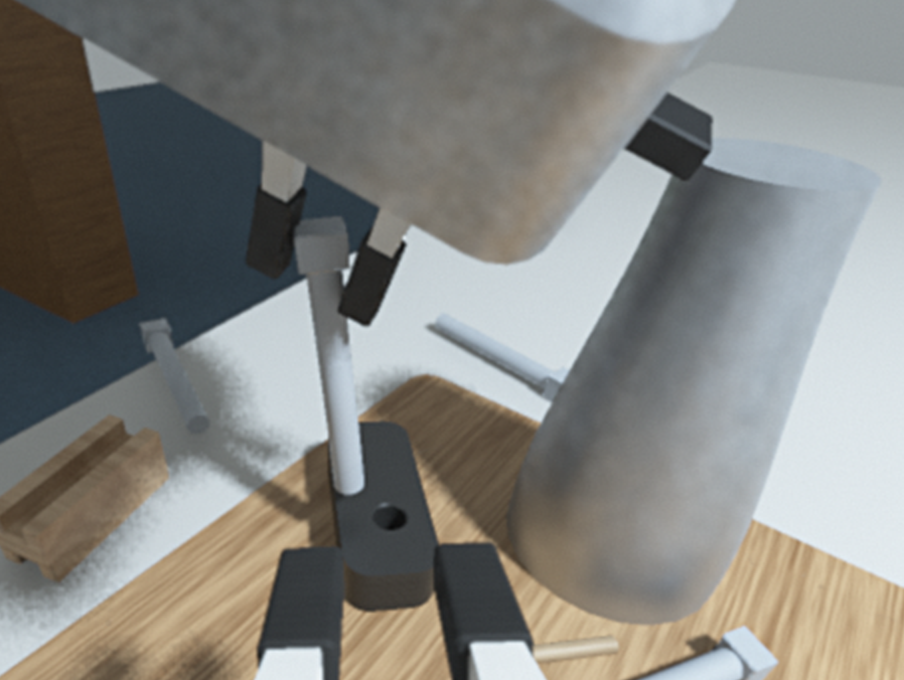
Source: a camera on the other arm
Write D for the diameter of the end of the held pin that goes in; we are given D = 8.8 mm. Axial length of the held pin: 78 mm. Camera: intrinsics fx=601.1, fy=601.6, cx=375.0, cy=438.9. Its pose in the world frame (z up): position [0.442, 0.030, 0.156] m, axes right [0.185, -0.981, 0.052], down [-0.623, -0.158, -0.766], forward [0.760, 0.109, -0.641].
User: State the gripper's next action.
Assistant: Tilt the held pin's back end 7° to the right and 2° nearer to the camera, pivoting on its tip. Move the held pin 0.013 m to the right and 0.003 m nearer to the camera. Then slide it straight in.

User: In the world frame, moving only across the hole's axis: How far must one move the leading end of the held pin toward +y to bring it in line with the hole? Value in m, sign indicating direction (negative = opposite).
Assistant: -0.013

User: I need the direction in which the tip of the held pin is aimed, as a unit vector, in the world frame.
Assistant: [-0.02, -0.12, -0.99]

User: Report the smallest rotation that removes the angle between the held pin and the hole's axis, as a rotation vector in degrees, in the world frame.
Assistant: [7, -1, 0]
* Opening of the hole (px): (389, 516)
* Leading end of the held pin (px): (349, 484)
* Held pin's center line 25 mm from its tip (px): (341, 417)
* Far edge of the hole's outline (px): (390, 504)
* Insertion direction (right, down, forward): [-0.05, 0.77, 0.64]
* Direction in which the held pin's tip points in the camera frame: [0.06, 0.79, 0.61]
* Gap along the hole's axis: 0.010 m
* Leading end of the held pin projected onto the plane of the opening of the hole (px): (348, 507)
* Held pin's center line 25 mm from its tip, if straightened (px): (351, 419)
